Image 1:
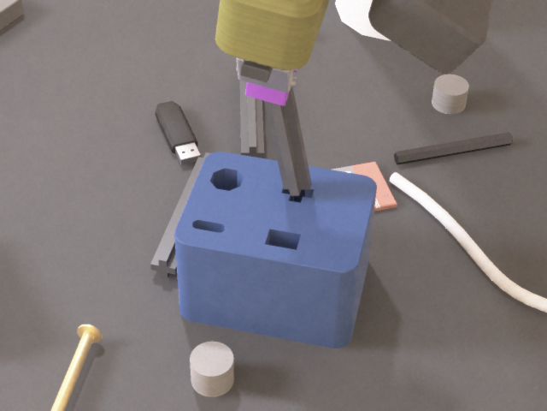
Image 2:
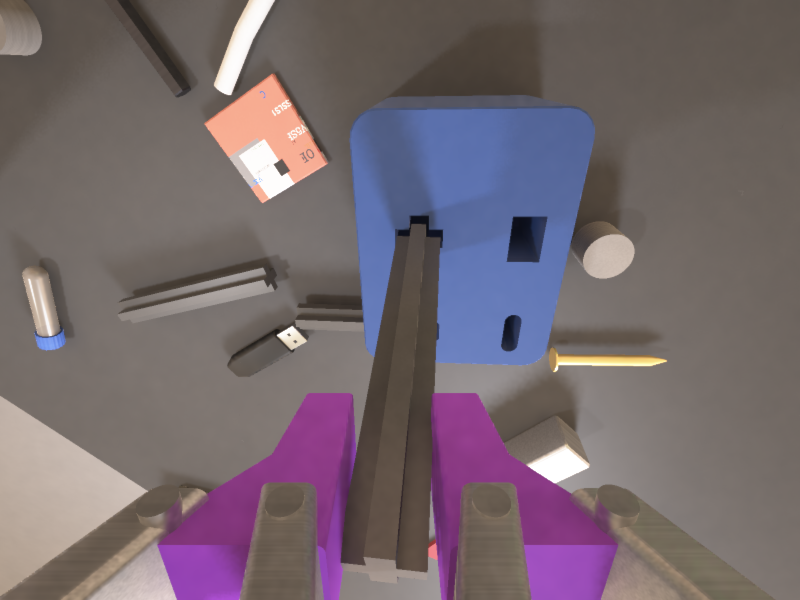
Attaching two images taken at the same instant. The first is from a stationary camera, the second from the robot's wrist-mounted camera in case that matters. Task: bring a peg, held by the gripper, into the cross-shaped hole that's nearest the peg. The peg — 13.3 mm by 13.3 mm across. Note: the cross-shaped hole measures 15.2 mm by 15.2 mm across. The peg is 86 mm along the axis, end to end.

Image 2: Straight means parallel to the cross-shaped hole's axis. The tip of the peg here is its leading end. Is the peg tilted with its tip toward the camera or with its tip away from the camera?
It's tilted 12° with its tip toward the camera.

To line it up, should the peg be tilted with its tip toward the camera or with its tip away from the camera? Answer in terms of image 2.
Tilt it 12° with its tip away from the camera.
